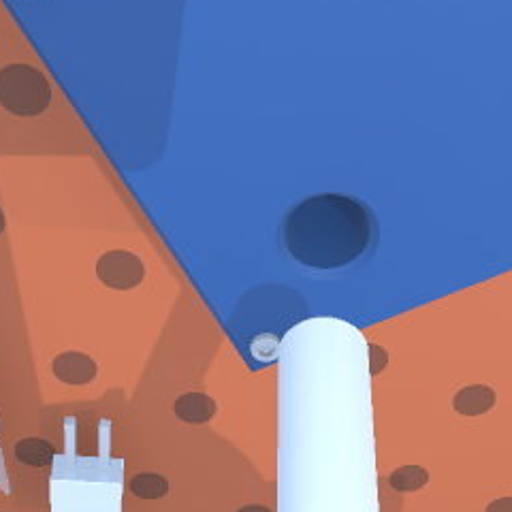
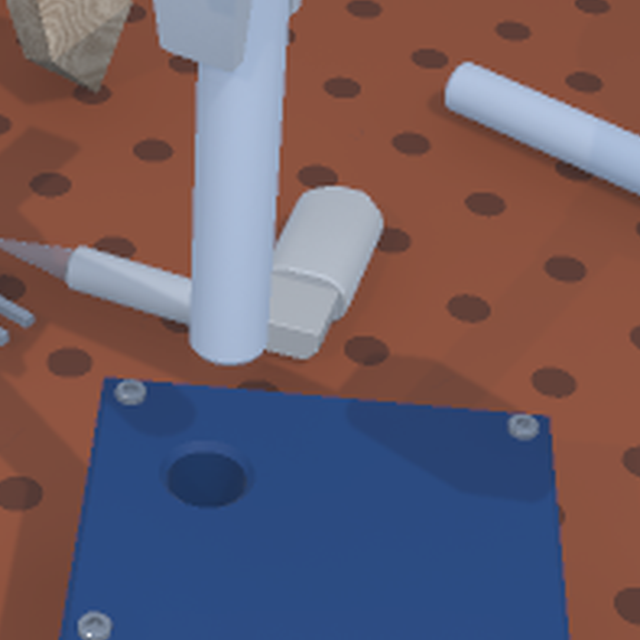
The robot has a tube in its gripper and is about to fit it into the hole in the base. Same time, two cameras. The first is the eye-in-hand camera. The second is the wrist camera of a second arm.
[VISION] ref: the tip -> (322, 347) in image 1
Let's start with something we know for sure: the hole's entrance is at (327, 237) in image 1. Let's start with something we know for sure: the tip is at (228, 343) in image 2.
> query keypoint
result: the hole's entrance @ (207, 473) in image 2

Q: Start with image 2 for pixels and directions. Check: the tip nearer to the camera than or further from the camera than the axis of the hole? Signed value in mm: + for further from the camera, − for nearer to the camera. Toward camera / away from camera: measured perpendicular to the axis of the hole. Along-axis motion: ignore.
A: 1.9
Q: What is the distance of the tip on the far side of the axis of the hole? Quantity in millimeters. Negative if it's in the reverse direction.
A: 1.9
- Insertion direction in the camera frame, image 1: [-0.04, -0.76, 0.65]
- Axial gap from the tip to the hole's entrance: 27.8 mm
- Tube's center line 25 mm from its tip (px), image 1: (327, 480)
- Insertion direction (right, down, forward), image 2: [-0.05, 0.72, 0.70]
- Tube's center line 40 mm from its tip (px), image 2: (238, 128)
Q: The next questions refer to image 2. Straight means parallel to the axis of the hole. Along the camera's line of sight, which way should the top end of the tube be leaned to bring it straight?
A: Toward the camera
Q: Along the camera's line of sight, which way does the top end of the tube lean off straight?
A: Away from the camera
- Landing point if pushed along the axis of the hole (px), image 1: (311, 233)
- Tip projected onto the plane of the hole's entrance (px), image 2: (218, 466)
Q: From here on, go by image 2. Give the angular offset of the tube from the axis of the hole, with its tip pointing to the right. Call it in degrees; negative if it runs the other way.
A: 1.4
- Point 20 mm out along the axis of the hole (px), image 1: (336, 317)
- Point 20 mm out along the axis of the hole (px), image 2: (213, 386)
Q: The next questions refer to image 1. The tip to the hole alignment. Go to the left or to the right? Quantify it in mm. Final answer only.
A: Right, 2.4 mm
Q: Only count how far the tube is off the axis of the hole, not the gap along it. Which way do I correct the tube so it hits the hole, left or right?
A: right
